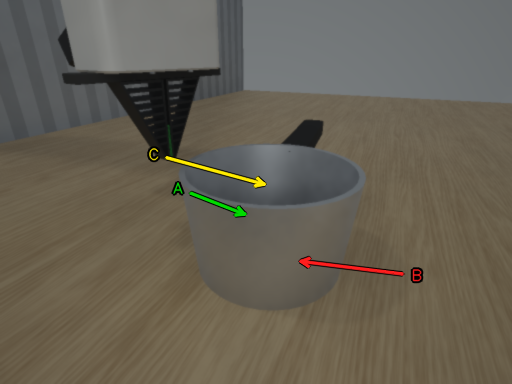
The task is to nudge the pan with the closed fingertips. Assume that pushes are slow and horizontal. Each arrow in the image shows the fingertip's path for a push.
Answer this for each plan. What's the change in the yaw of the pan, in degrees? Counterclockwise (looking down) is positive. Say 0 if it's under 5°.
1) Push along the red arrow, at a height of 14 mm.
-18
